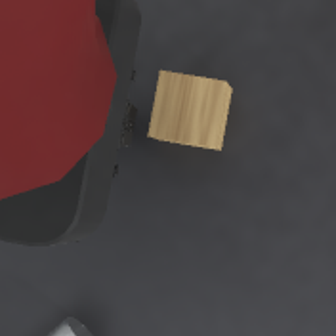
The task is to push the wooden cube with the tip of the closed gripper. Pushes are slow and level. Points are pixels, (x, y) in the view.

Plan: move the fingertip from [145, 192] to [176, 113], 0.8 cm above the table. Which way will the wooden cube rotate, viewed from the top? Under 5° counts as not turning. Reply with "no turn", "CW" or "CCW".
CW
